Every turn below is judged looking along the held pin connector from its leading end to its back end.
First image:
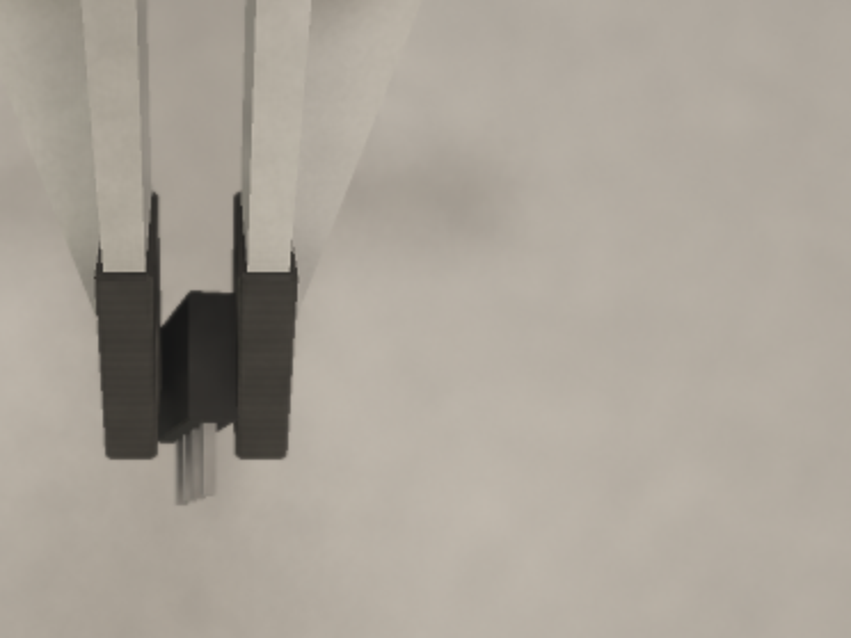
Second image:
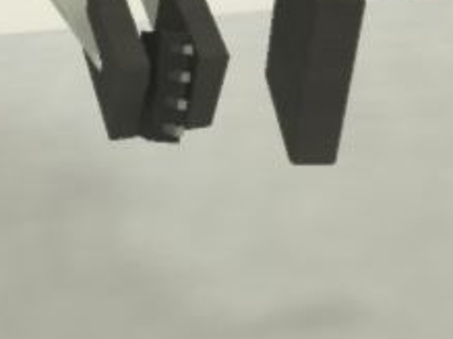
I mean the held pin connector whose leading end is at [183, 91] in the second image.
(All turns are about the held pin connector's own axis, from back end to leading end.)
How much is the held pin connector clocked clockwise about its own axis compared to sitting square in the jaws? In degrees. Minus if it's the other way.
12.6
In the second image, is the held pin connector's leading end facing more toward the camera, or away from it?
toward
